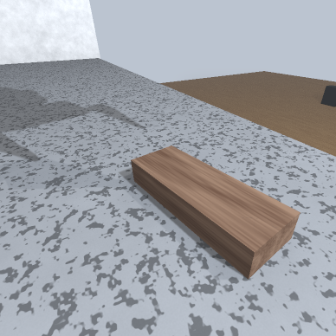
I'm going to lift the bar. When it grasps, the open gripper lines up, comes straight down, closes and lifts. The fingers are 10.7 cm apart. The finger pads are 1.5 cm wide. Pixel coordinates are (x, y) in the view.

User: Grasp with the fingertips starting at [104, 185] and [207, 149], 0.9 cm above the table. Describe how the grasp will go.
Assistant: It's held firmly, and lifts cleanly.
